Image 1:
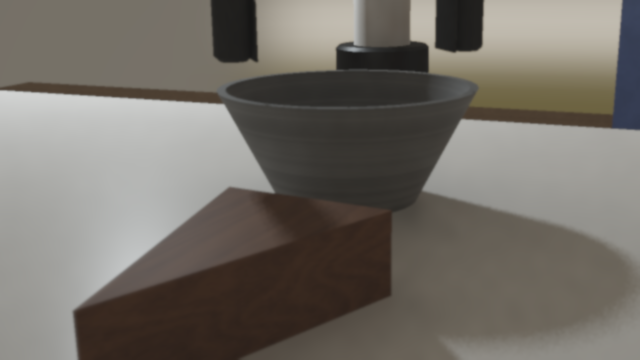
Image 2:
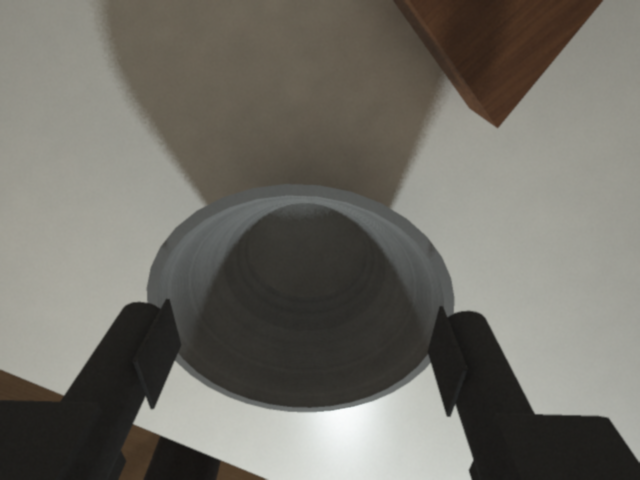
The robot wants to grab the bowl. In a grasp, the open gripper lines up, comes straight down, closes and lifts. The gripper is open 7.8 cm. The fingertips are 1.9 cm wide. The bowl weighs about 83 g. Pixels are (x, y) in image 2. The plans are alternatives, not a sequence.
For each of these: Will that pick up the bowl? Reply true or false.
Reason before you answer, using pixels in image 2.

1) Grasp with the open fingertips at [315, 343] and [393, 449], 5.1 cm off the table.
Way in: clear.
Between the pads: nothing. They close 0.3 cm short of it.
Answer: false

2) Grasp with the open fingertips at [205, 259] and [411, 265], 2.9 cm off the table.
Way in: a finger hits the bowl at [437, 278].
Answer: false
